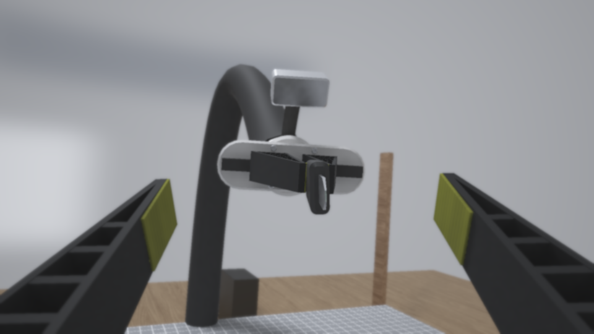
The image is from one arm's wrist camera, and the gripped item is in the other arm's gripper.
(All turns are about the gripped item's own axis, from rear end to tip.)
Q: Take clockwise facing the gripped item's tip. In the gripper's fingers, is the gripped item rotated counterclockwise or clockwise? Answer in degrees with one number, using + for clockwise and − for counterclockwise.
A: -5

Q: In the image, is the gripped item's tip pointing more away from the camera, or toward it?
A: toward
